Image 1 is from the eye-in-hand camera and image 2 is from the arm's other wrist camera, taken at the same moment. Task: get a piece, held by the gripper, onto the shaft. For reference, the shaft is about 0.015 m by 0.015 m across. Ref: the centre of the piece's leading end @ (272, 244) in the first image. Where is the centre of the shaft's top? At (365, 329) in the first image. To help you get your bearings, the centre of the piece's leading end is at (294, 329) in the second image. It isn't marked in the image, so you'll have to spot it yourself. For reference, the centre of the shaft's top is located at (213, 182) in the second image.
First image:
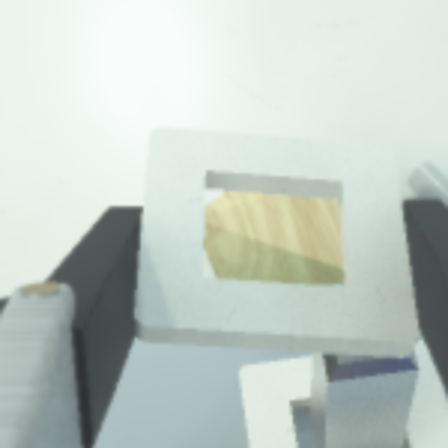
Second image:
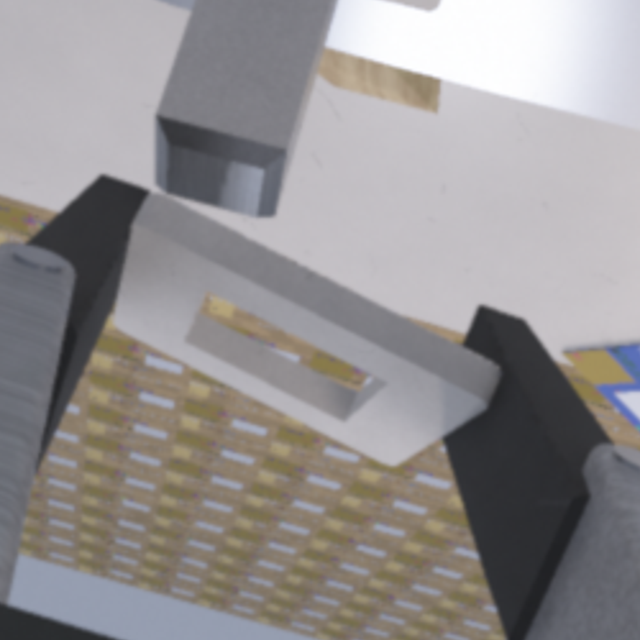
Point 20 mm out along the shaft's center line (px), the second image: (164, 335)
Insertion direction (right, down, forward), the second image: [0.24, -0.88, 0.40]
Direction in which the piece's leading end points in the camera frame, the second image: [0.42, -0.86, 0.29]
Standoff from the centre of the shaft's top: 9 mm
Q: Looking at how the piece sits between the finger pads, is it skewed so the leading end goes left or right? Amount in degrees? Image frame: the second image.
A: Right, 9 degrees
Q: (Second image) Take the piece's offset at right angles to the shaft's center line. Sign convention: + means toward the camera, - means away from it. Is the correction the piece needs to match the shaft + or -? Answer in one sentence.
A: The correction is +.
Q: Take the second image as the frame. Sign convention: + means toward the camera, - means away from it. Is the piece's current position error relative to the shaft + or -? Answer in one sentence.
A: The error is -.
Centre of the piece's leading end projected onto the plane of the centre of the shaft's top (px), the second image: (312, 263)
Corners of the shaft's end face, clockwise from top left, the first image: (326, 305), (391, 296), (405, 354), (338, 364)
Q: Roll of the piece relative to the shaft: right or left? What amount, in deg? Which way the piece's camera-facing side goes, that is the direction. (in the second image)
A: Right, 7 degrees
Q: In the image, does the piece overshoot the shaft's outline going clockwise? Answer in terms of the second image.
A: Yes.
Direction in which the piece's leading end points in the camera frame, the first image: [-0.13, 0.63, 0.77]
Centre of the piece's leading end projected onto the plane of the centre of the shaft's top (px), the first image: (274, 275)
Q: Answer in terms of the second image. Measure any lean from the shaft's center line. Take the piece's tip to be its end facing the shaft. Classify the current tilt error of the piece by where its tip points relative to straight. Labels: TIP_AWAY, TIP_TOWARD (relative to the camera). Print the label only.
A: TIP_TOWARD
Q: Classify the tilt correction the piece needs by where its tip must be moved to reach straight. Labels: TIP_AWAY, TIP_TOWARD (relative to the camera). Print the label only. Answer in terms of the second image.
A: TIP_AWAY
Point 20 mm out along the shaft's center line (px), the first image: (372, 263)
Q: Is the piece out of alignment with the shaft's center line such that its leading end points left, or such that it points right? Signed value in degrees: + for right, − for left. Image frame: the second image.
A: +10
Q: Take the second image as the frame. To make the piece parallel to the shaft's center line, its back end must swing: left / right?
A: Right
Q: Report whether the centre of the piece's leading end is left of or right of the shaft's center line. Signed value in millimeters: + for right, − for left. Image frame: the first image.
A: -15
